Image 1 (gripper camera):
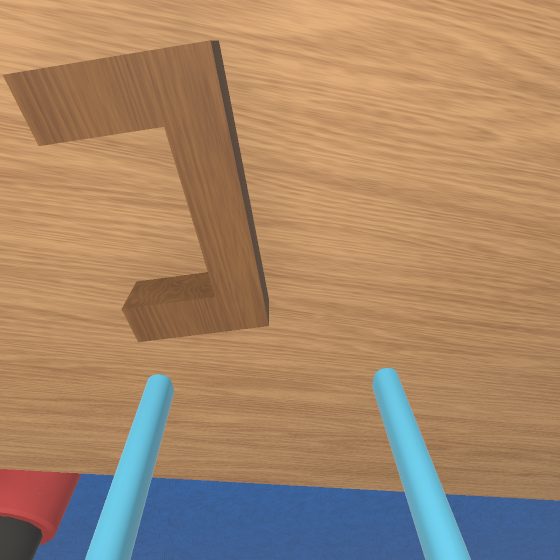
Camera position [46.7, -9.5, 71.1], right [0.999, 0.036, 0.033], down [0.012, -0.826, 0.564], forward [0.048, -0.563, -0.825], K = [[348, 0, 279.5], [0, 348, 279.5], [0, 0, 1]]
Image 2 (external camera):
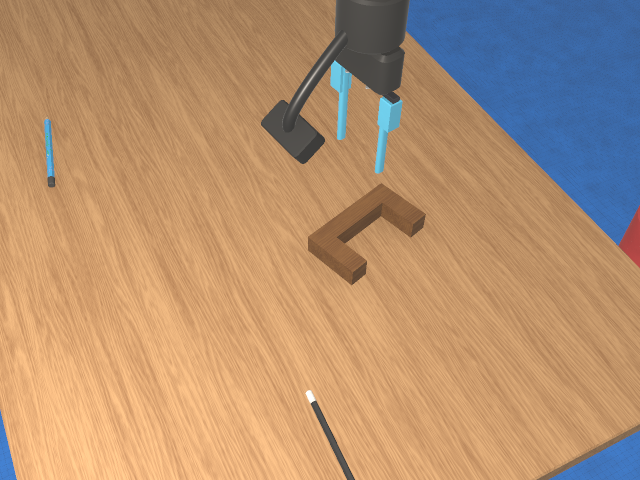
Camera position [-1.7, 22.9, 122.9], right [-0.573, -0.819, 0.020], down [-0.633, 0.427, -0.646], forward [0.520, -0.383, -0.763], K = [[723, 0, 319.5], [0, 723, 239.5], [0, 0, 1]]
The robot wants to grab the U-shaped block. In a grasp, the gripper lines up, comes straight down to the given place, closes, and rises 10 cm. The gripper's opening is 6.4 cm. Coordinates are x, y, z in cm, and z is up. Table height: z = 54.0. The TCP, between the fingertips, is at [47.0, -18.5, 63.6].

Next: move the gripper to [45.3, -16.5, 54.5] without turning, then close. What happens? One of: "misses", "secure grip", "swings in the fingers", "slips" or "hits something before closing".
secure grip

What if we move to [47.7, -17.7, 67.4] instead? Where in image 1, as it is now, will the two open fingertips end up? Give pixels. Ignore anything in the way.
[161, 493] and [448, 483]

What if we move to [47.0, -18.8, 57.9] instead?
[201, 286] and [339, 283]

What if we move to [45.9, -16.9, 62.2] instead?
[143, 315] and [338, 310]

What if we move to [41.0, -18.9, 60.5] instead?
[37, 325] and [201, 321]

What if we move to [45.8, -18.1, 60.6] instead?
[157, 312] and [323, 308]

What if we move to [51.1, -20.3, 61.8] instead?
[294, 374] and [452, 370]

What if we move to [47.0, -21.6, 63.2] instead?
[187, 426] and [353, 421]
